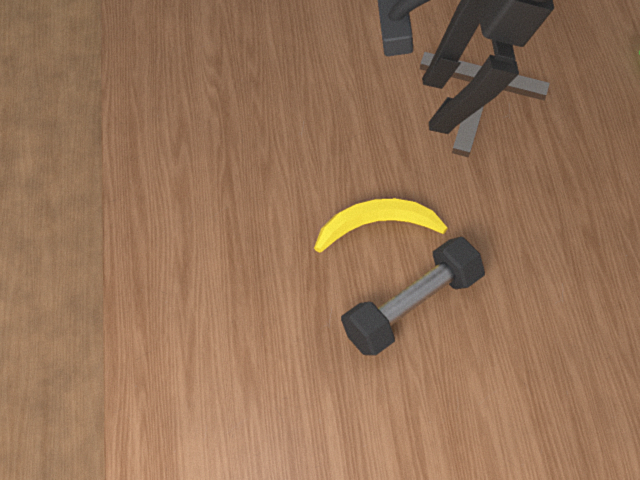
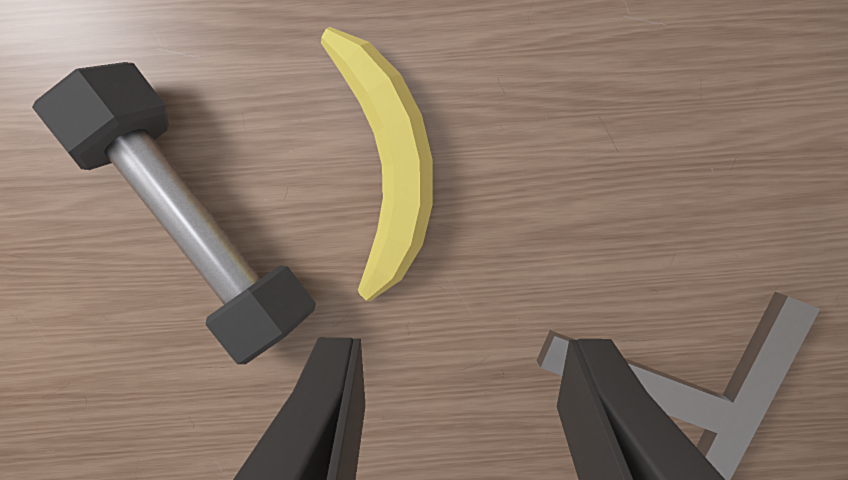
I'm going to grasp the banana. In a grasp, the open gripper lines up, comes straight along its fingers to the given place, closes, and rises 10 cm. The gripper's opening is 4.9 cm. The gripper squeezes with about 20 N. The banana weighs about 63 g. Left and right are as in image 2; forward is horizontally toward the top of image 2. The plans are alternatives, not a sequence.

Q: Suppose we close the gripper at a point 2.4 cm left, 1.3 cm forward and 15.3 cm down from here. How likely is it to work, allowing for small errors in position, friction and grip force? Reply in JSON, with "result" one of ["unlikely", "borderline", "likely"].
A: {"result": "unlikely"}

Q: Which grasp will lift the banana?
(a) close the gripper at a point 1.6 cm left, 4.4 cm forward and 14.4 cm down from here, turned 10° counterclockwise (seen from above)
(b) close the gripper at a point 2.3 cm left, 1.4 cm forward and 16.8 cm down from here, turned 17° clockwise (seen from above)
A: (b)

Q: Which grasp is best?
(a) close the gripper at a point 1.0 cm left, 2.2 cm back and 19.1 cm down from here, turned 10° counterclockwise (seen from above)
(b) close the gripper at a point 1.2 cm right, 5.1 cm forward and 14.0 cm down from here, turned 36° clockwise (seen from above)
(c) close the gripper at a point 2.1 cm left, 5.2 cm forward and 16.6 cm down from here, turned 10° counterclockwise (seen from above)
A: (c)

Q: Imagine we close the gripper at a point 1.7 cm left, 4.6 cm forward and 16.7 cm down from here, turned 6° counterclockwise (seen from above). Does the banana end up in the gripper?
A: Yes.

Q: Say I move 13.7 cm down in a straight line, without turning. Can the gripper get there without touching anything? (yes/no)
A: yes

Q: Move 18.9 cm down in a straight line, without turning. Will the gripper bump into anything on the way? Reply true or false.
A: true
